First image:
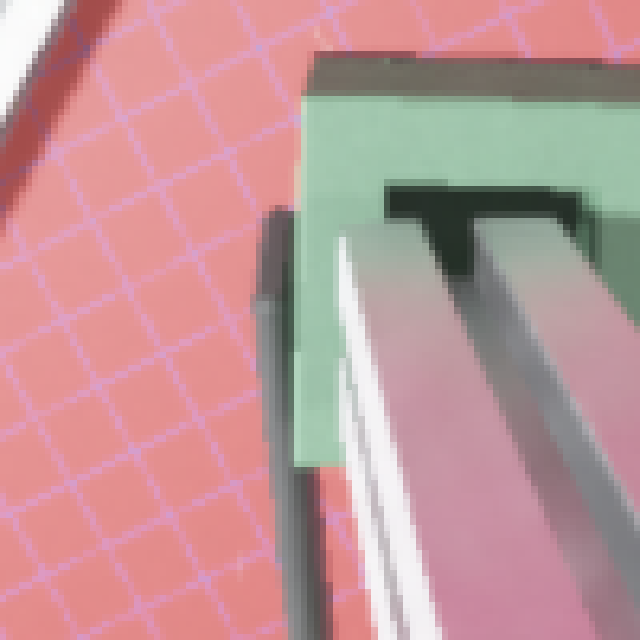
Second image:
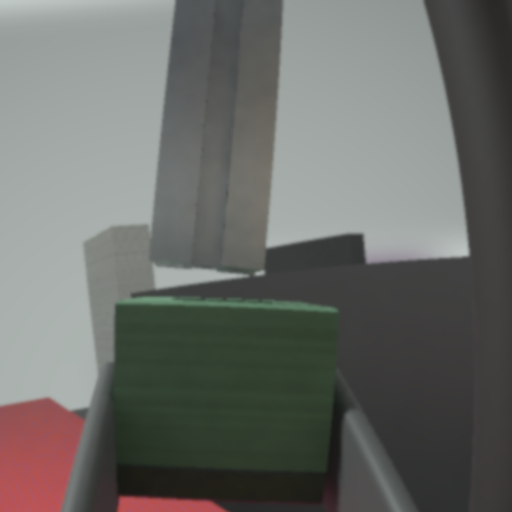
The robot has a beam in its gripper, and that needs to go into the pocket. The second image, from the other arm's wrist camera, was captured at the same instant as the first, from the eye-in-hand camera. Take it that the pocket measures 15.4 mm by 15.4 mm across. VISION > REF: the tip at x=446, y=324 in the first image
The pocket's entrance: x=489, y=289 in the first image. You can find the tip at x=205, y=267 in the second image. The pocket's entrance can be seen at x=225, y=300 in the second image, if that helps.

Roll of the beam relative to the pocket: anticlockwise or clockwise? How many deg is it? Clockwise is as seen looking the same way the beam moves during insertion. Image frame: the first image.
anticlockwise, 2°
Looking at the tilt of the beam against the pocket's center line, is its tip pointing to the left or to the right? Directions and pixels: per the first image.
left
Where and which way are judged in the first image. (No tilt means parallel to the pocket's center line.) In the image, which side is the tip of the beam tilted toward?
Left
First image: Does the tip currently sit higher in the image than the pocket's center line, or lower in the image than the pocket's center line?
lower
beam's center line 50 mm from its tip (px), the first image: x=531, y=537
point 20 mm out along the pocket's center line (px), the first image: x=500, y=359
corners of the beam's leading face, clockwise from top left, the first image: x=337, y=223, x=553, y=217, x=552, y=423, x=342, y=430
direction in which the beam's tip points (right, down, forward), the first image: [-0.14, -0.43, 0.89]
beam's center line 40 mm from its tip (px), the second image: x=227, y=20
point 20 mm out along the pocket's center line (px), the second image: x=229, y=166
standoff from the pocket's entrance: 4.7 mm
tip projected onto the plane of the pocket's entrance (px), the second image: x=204, y=300
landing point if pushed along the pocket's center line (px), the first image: x=445, y=309
